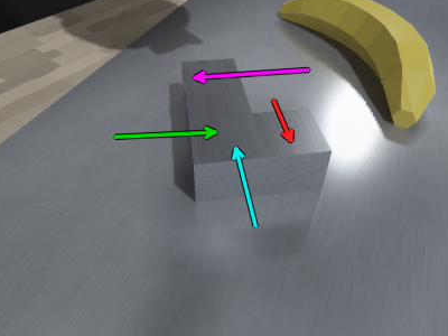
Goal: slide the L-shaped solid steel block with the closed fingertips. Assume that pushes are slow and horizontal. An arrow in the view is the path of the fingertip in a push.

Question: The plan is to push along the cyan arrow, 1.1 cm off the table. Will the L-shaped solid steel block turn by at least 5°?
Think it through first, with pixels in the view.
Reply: The push goes from (255, 226) to (236, 148).
In the view, it goes mostly up.
The center of mass is at (233, 127).
The push's line passes through the center of mass.
Pushing up, through the center of mass, slides it with almost no turn.
Answer: No
